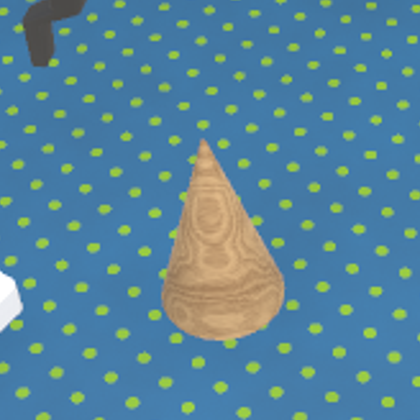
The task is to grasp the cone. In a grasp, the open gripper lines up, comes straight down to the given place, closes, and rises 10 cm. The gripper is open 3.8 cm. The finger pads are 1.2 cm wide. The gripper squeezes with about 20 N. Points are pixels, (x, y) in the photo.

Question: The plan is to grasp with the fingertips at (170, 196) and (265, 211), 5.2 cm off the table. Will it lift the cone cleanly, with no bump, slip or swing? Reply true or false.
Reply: true
